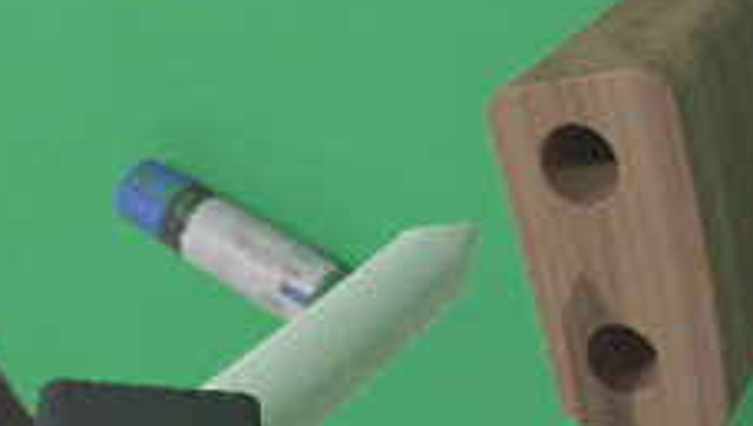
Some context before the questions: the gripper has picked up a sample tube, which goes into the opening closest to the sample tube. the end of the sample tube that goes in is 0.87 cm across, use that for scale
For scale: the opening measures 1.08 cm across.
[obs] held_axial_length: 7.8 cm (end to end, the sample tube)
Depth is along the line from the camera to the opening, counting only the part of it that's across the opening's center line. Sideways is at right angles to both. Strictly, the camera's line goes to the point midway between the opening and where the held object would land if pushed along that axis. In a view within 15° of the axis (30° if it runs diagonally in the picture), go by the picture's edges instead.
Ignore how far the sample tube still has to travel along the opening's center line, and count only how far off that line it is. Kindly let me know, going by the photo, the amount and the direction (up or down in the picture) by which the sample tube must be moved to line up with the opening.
Down, 3.1 mm
